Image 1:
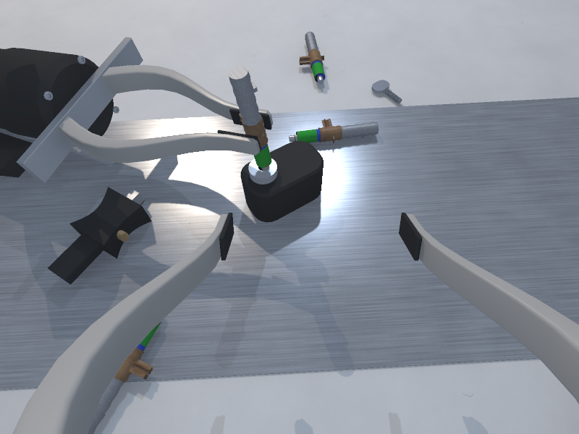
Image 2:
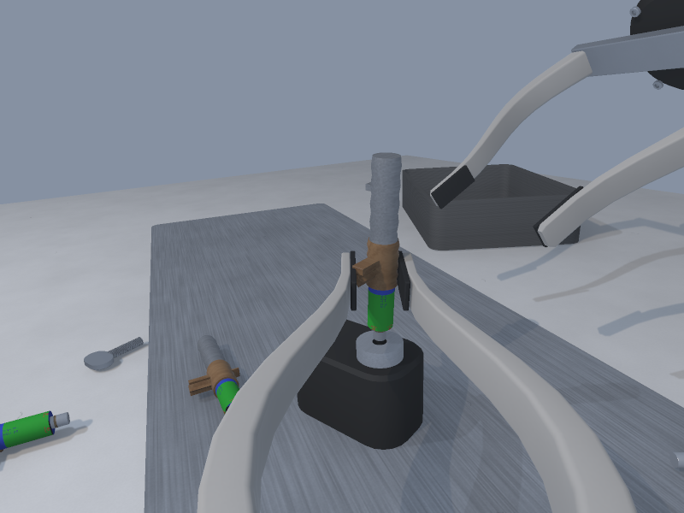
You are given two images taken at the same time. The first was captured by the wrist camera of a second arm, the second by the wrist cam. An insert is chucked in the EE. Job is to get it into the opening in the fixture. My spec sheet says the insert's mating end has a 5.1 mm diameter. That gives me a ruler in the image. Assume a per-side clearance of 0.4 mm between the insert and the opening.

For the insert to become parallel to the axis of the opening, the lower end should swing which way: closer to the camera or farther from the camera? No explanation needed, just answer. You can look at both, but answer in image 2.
closer
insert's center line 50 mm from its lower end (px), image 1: [248, 107]
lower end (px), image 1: [265, 167]
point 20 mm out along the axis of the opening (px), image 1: [259, 145]
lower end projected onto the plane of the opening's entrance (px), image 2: [379, 338]
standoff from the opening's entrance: 0.000 m
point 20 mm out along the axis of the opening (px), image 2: [378, 294]

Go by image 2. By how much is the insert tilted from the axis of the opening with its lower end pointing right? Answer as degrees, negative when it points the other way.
-3

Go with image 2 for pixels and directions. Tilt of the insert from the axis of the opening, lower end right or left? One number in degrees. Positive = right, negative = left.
-3
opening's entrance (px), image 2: [379, 341]
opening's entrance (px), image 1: [262, 167]

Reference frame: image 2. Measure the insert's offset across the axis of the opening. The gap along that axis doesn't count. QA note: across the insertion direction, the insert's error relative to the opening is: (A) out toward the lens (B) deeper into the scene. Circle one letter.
B

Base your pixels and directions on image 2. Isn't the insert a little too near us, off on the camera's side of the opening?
No
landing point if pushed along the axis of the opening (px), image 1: [265, 168]
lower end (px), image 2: [379, 337]
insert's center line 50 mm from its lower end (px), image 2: [384, 217]

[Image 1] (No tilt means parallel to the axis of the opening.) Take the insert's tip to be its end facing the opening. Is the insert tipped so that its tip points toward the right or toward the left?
Its tip points toward the right.

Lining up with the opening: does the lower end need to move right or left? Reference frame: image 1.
left

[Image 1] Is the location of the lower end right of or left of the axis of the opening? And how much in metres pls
right, 0.002 m
